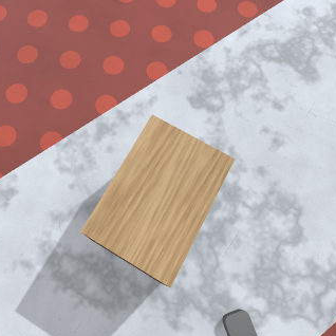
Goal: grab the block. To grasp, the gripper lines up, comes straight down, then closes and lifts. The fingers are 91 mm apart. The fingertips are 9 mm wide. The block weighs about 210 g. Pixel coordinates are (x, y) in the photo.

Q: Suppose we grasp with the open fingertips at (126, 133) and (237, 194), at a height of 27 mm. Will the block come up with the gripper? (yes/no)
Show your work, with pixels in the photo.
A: Way in: clear.
The fingers overlap it by 46 mm from their tips.
Width at the pads: 57 mm
Once gripped, the pads press on it head-on.
Weight: about 210 g
Center of mass: (156, 204), 36 mm horizontally from the middle of where it's gripped
The pads can hold that.
Answer: yes
